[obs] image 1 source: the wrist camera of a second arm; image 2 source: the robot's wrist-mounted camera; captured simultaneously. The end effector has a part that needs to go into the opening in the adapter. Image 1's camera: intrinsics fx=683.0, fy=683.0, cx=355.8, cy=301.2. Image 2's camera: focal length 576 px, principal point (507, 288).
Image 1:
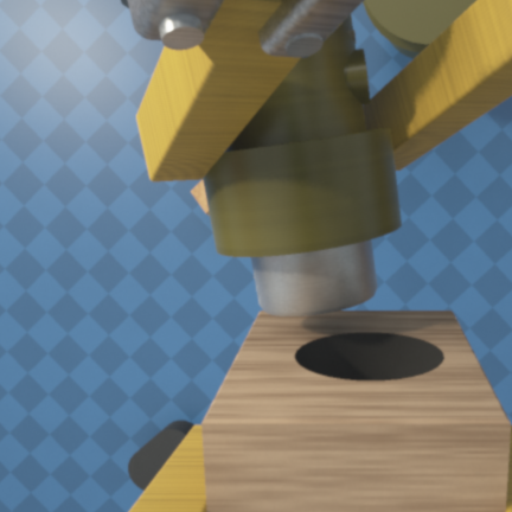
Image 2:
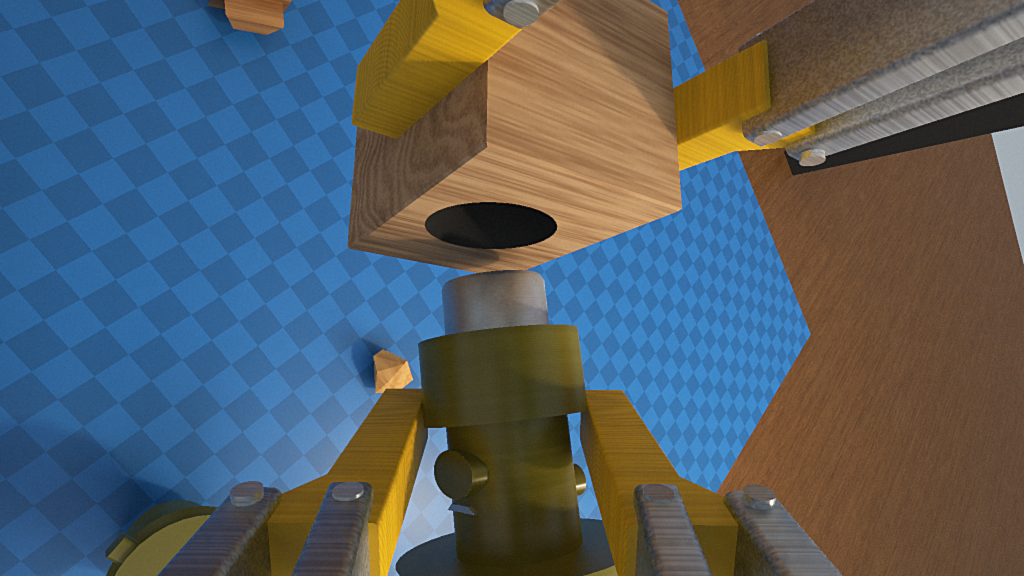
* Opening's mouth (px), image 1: (369, 354)
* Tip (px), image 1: (319, 299)
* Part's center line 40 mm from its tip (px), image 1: (288, 96)
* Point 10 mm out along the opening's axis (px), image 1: (369, 302)
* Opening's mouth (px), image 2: (491, 228)
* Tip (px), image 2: (492, 281)
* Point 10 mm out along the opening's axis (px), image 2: (490, 274)
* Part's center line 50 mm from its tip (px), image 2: (515, 502)
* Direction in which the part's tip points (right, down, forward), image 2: [-0.10, -0.98, 0.18]
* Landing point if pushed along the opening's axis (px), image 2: (492, 254)
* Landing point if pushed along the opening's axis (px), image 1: (319, 331)

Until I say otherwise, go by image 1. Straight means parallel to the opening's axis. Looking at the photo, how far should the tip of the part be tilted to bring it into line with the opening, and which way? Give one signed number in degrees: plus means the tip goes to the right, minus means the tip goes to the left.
-8°

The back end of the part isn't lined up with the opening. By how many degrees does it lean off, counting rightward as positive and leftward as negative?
-8°

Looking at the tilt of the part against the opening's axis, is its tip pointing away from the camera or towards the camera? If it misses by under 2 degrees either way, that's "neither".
neither

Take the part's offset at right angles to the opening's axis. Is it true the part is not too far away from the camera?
No

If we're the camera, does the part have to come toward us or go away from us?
toward us

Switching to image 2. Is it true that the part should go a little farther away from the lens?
No

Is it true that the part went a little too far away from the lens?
Yes
